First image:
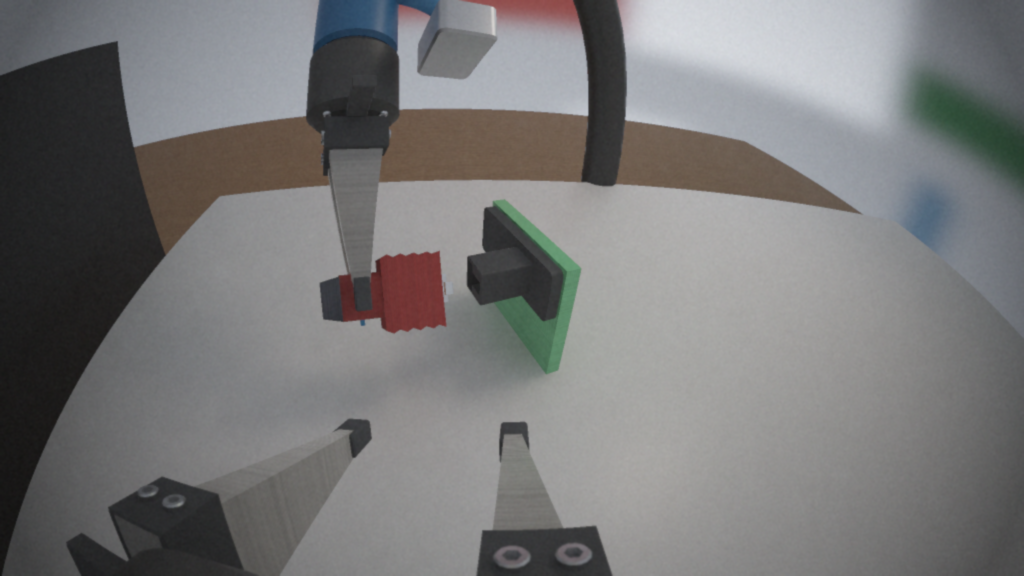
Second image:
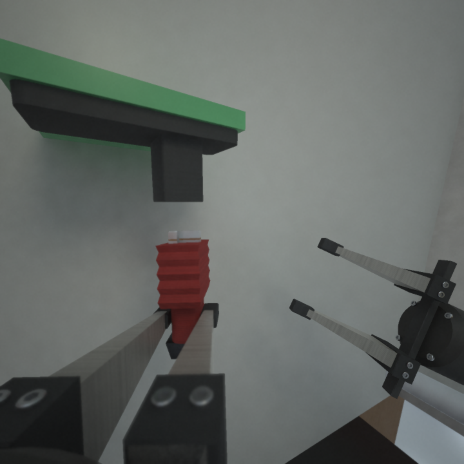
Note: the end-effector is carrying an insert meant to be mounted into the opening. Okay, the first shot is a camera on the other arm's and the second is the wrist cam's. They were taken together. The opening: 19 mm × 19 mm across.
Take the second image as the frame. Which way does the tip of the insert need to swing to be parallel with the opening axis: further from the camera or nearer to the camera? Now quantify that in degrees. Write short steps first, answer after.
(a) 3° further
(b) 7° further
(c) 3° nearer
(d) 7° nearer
Tip at (186, 230)
50 mm back along its center line: (188, 312)
If it were straight, that would be at (188, 308)
The difference has a component of 4.7 px nearer to the camera
At about 0.8 px/mm, that's 4.7 / 0.8 = 5.9 mm
Its rear end leans asin(5.9 / 50) = 7° that way, so its tip points further from the camera
Final answer: d
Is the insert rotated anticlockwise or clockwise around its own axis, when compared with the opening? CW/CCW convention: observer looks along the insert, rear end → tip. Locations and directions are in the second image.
Anticlockwise
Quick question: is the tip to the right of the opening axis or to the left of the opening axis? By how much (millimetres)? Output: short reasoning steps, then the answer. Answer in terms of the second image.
Tip at (186, 230), opening at (177, 202)
Gap along the axis ≈ 17.2 mm
Pushed straight in, it lands at (185, 202)
Its miss has a component of 7.5 px to the right
Scale that way ≈ 1.73 px/mm
Offset = 7.5 / 1.73 = 4.3 mm
Final answer: Right, 4.3 mm
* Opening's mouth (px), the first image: (473, 280)
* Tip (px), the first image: (448, 287)
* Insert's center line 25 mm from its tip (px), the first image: (406, 291)
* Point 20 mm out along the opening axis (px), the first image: (442, 287)
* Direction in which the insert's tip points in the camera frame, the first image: [0.89, -0.10, 0.44]
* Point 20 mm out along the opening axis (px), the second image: (179, 235)
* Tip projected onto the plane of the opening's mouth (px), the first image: (476, 281)
